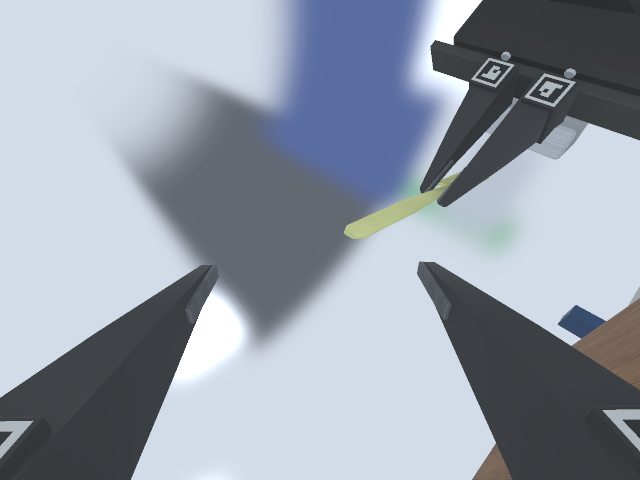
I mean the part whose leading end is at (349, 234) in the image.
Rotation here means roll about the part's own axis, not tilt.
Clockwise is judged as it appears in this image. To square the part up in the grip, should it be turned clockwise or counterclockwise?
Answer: Clockwise

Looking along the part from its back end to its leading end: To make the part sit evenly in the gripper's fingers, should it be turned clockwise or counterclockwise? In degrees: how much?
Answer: Counterclockwise, 15 deg

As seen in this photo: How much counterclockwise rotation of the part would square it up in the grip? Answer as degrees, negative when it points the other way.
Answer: -15

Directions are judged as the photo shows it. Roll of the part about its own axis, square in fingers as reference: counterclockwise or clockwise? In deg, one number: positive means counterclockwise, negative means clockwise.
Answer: 15
